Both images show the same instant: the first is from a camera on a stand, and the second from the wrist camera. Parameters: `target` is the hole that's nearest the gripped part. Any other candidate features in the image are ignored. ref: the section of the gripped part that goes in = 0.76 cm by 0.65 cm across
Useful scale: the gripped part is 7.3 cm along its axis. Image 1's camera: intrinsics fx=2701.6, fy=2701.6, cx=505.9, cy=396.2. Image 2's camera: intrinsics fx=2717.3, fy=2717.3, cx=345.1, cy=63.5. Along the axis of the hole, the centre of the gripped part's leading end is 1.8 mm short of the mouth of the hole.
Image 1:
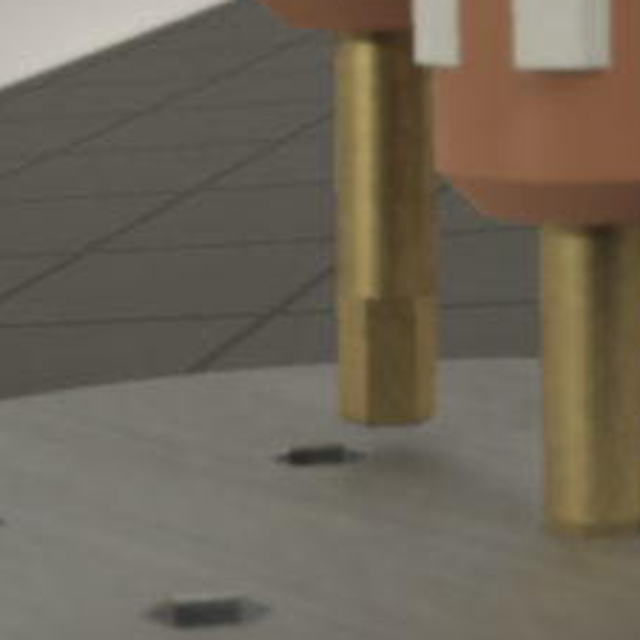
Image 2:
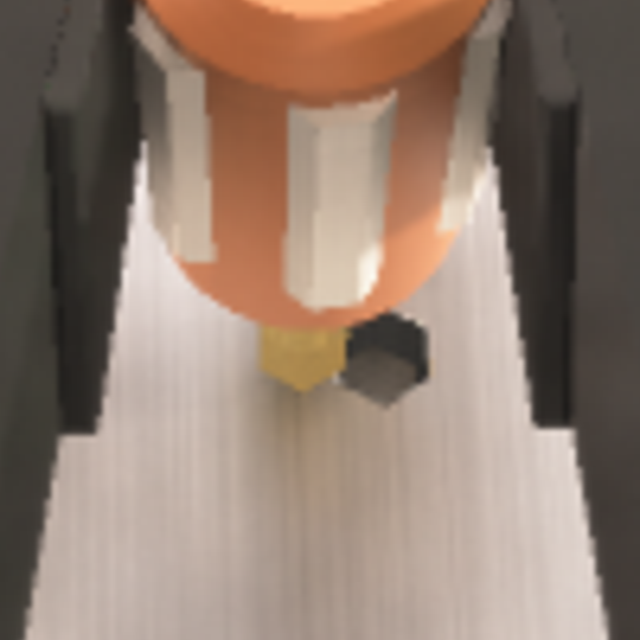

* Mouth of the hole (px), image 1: [320, 455]
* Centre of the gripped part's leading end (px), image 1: [388, 420]
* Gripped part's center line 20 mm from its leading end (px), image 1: [385, 160]
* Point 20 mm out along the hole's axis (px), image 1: [311, 191]
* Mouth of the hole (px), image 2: [382, 354]
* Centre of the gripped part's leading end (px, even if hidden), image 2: [302, 347]
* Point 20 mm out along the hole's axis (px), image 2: [401, 261]
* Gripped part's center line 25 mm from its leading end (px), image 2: [306, 228]
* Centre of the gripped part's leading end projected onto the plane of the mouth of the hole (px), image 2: [301, 355]
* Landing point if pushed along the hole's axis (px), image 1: [388, 443]
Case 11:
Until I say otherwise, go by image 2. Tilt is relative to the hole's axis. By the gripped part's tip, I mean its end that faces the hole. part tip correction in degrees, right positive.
-2
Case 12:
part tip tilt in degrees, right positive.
2
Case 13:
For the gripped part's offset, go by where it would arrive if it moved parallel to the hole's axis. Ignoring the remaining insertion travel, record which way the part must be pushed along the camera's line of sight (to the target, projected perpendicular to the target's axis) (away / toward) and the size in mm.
Away, 1.2 mm
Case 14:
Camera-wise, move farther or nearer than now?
Farther
